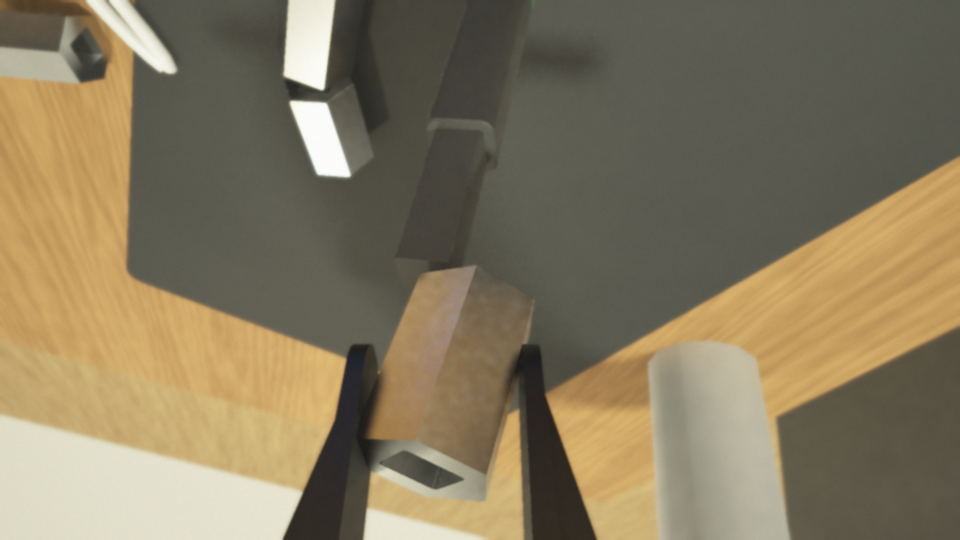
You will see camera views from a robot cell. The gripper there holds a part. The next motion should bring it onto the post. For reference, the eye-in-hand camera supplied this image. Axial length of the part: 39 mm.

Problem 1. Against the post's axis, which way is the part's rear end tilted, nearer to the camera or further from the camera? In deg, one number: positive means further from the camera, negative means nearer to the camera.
-1.2
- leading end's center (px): (476, 304)

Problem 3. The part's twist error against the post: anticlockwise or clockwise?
The twist error is clockwise.
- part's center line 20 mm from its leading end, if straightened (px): (459, 385)
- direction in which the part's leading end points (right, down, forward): [0.26, -0.76, 0.59]
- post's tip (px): (426, 276)

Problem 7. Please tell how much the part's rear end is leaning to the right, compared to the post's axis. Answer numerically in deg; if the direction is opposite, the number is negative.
-5.7

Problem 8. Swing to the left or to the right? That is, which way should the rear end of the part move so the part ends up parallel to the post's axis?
right

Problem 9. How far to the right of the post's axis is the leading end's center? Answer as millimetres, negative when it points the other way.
12.4
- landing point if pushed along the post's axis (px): (479, 291)

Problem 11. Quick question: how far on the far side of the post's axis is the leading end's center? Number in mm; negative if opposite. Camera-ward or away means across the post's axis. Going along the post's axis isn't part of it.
0.6

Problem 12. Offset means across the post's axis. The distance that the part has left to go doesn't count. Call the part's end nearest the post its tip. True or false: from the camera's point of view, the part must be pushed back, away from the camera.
False
